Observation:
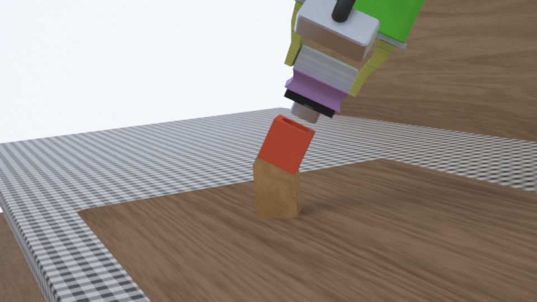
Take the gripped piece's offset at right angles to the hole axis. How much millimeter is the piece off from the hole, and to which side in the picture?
3.4 mm to the right
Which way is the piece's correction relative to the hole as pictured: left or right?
Left
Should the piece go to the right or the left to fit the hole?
It should go to the left.
